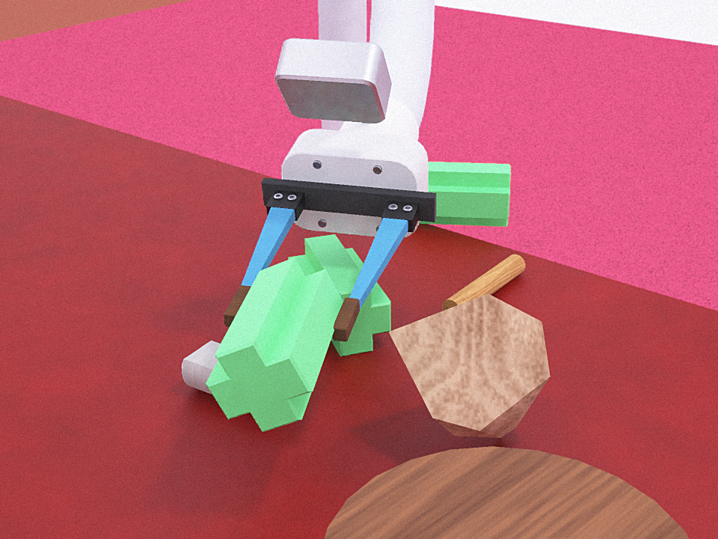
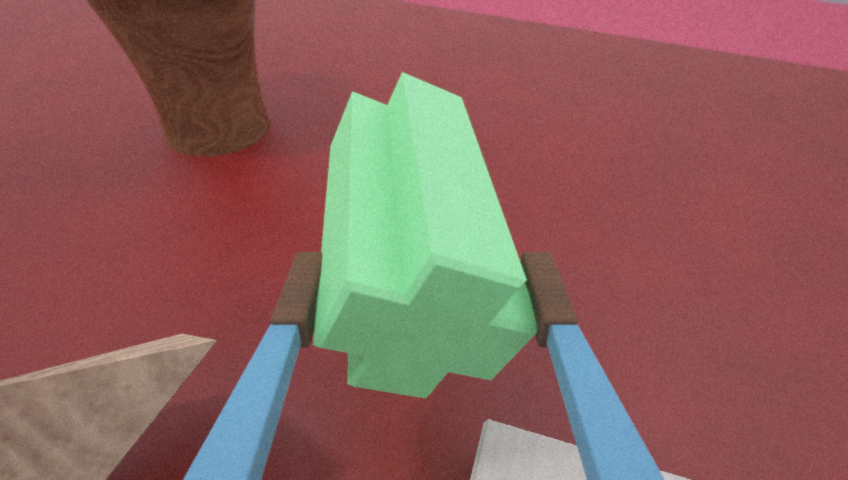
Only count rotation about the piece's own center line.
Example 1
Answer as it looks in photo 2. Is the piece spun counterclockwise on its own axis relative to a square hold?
no
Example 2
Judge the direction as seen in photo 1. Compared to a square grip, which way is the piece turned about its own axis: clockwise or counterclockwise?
counterclockwise
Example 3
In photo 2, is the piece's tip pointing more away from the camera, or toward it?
away
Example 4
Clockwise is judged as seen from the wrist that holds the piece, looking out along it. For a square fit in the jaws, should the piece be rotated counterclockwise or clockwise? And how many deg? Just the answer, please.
counterclockwise, 26°
